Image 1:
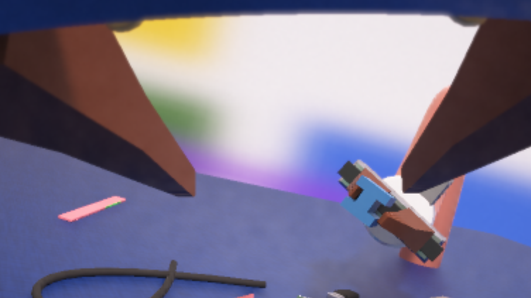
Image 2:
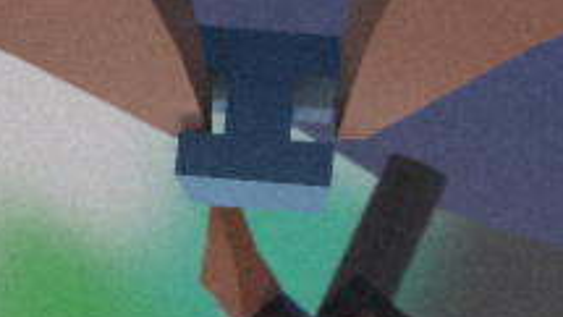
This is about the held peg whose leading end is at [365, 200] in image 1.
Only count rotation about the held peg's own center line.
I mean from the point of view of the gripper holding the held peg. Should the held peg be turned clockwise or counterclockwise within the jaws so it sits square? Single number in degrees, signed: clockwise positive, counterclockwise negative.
-6
